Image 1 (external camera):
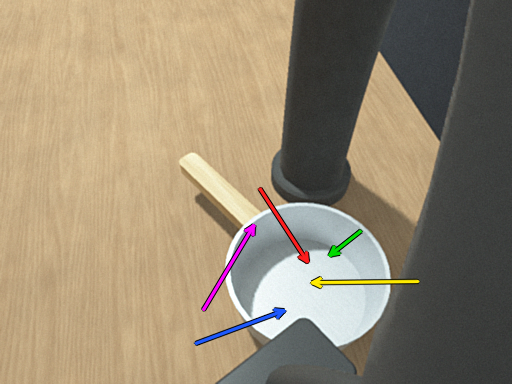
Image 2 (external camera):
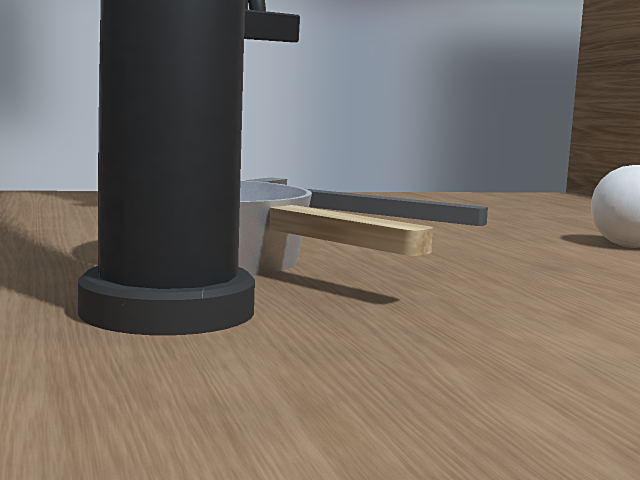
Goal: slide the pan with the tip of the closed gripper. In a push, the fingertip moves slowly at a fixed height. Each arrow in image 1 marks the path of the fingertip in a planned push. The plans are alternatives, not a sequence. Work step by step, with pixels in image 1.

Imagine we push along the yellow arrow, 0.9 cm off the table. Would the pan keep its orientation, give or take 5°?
Center of mass: [298, 279]
Path: [417, 281] to [312, 282]
Looking along the push, its line passes 0.1 cm right of the center of mass.
That leaves almost no lever to turn it.
Answer: Yes

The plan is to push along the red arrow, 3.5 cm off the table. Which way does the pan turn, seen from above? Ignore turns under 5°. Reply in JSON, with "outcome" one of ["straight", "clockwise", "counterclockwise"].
Center of mass: [298, 279]
Path: [260, 189] to [307, 261]
Looking along the push, its line passes 1.0 cm left of the center of mass.
Pushing on the left turns it clockwise.
Answer: {"outcome": "clockwise"}

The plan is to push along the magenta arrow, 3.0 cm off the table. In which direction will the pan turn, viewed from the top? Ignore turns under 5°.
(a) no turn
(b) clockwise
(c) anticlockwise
Center of mass: [298, 279]
Path: [203, 309] to [253, 225]
Looking along the push, its line passes 6.0 cm left of the center of mass.
Pushing on the left turns it clockwise.
Answer: b
